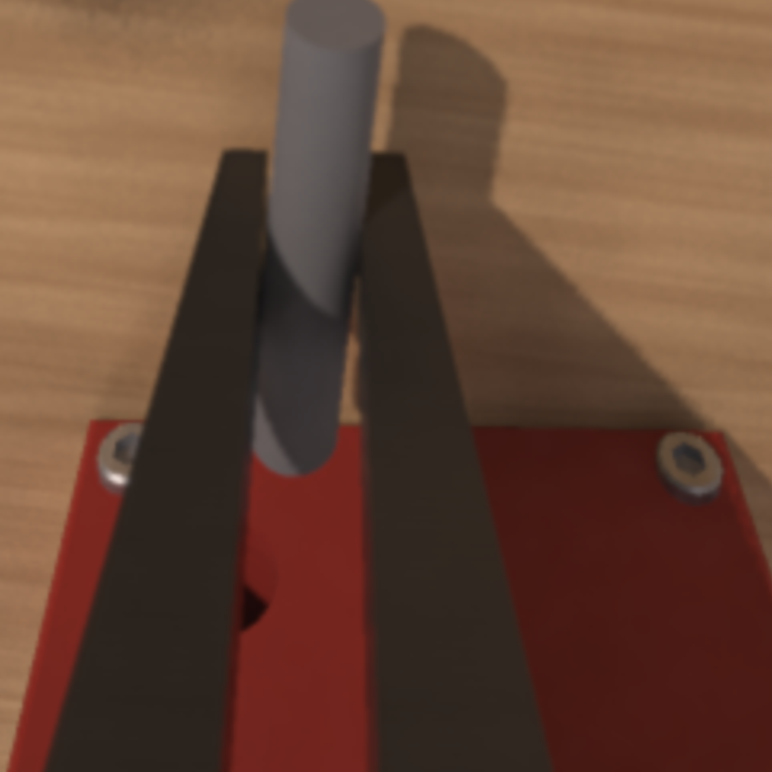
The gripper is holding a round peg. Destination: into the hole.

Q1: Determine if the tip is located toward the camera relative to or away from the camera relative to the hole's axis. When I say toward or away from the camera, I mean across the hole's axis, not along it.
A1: Away
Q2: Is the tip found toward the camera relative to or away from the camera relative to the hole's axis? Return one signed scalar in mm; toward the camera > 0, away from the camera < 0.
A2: -2.9
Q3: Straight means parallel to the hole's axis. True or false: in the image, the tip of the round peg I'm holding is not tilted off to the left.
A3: False
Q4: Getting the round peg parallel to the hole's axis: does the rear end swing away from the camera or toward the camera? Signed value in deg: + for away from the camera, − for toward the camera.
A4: 2
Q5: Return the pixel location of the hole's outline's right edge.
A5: x=278, y=571
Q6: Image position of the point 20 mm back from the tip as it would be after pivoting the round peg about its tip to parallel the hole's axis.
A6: x=292, y=257
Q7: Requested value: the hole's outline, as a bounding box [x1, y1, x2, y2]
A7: [170, 520, 277, 637]
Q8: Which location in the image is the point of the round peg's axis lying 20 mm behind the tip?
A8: x=310, y=262
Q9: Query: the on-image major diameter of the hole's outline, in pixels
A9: 119
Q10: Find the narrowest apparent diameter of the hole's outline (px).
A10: 105
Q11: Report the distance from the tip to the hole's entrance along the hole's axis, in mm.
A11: 13.5
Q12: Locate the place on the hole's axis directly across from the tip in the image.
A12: x=221, y=467
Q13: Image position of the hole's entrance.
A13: x=224, y=576
